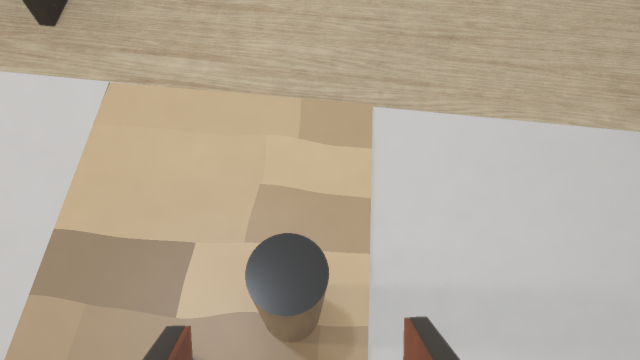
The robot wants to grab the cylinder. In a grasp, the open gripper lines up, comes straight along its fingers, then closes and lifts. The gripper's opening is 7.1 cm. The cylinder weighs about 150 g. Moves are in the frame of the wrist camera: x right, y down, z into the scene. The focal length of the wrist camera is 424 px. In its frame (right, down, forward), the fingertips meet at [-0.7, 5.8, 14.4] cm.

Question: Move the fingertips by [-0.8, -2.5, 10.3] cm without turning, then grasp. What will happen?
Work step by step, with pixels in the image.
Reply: Open fingertips: [232, 239] and [354, 236]
Their height above the table: 9.6 cm
Way in: clear.
The fingers overlap it by 3.4 cm from their tips.
Width at the pads: 4.1 cm
Once gripped, the pads press on it head-on.
Weight: about 150 g
Center of mass: [289, 296]
The pads can hold that.
Answer: It's held firmly, and lifts cleanly.

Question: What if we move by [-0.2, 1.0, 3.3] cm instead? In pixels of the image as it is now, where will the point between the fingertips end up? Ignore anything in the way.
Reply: [299, 343]

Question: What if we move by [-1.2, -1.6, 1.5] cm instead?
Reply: [270, 293]

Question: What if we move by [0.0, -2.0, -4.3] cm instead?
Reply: [290, 343]

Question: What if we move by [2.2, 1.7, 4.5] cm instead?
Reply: [353, 349]
